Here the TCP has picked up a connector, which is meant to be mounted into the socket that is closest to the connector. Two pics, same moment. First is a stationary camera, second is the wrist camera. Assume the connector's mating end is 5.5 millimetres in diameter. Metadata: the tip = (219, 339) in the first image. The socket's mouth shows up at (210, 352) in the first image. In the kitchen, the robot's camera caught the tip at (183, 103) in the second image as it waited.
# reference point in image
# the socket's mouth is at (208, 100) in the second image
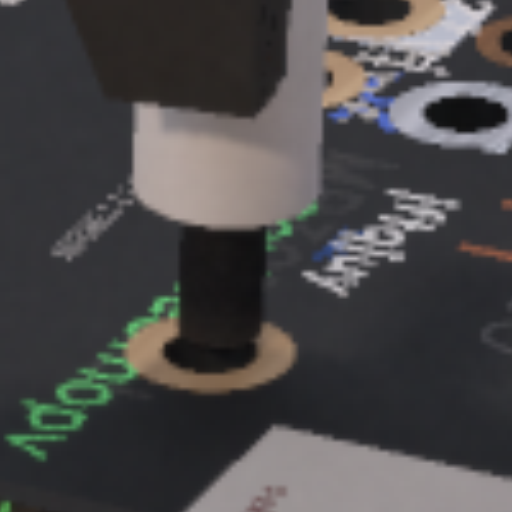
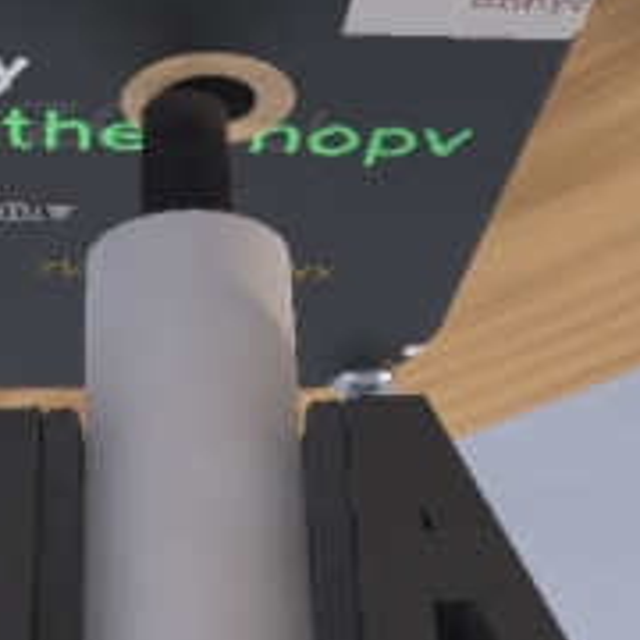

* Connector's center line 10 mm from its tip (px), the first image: (225, 200)
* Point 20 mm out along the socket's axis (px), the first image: (212, 68)
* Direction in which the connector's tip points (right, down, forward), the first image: [-0.05, 0.89, 0.45]
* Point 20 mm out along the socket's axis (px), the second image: (218, 408)
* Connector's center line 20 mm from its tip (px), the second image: (192, 408)
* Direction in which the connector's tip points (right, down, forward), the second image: [-0.05, -0.75, 0.66]
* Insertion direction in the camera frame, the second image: [-0.04, -0.78, 0.63]
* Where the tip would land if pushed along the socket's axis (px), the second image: (183, 100)
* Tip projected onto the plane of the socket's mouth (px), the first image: (219, 342)
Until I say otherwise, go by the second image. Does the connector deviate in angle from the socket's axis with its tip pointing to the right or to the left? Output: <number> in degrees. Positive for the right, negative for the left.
0
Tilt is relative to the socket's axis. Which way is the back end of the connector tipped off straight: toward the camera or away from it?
The back end is tipped toward the camera.
